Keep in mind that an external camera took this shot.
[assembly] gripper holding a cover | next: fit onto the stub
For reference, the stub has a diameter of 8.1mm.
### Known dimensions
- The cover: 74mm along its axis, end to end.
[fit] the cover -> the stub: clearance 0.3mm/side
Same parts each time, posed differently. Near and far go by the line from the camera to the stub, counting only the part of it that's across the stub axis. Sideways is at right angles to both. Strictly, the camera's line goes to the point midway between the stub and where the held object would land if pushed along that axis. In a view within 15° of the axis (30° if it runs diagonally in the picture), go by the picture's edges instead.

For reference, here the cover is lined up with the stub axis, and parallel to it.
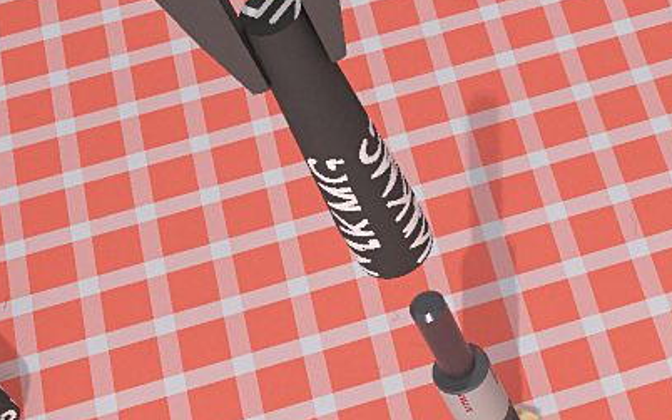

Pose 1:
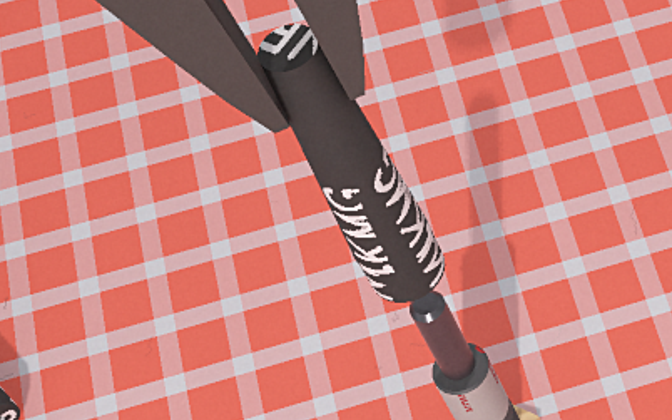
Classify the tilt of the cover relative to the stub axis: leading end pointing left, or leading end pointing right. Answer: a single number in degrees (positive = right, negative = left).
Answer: +0.1
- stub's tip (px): [425, 303]

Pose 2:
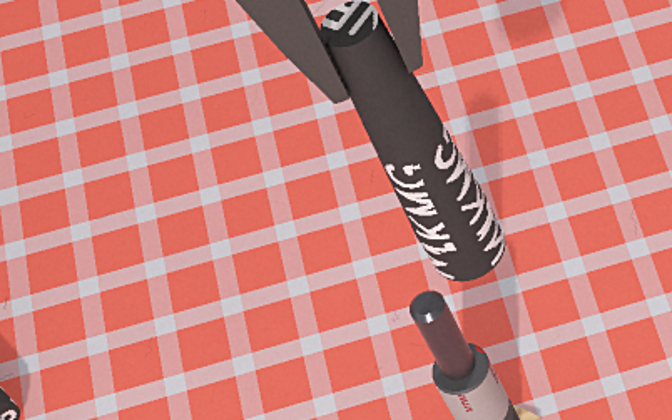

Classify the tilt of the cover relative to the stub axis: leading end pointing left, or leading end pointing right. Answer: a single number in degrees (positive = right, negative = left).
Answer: +1.7
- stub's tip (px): [425, 303]

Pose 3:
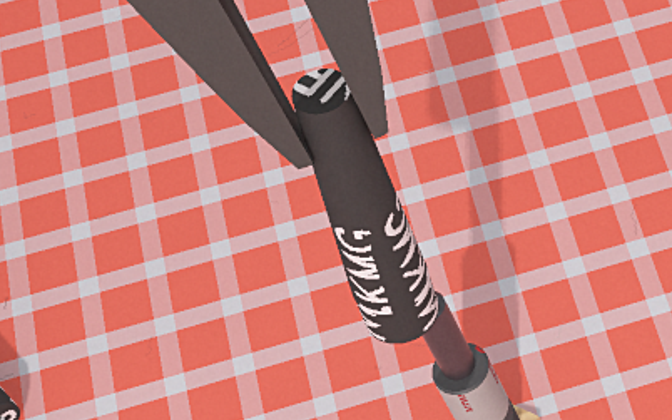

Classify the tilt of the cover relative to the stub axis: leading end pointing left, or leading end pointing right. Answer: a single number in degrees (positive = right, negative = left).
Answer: -5.3
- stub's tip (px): [425, 303]

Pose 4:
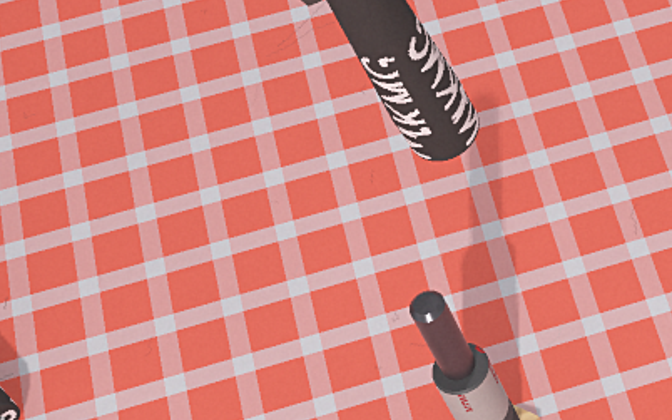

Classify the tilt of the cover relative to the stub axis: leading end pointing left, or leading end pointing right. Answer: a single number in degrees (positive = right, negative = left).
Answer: +4.5
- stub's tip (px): [425, 303]

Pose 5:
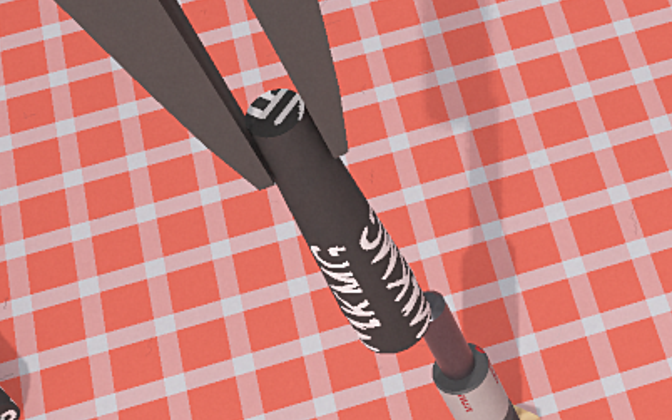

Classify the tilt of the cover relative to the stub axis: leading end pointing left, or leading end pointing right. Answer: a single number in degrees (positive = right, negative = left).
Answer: 0.0
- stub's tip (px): [425, 303]

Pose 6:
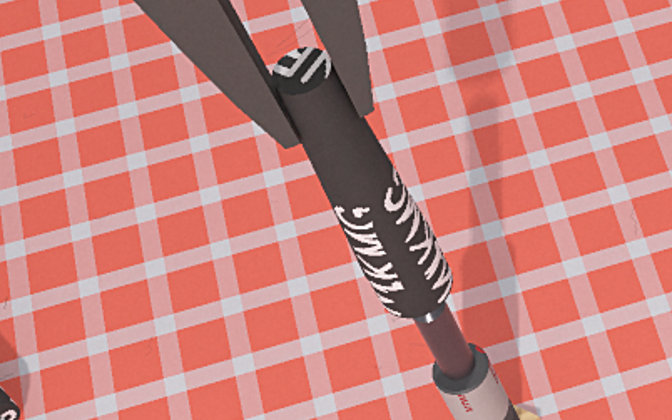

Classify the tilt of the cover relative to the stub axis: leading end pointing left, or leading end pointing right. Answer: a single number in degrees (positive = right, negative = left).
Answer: 0.0
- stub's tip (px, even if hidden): [425, 303]

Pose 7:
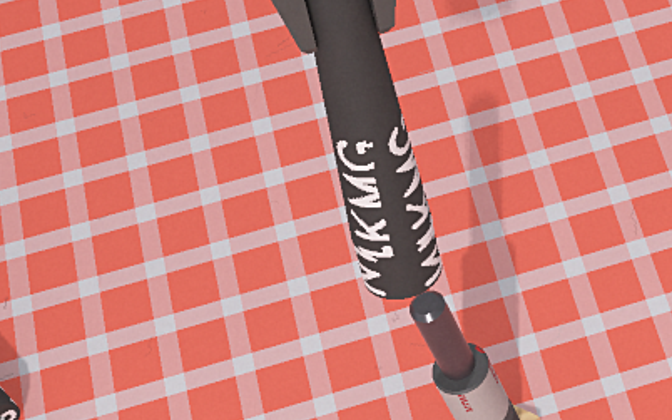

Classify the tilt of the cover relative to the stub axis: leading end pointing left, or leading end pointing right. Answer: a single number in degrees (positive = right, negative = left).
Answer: -10.7
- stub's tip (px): [425, 303]
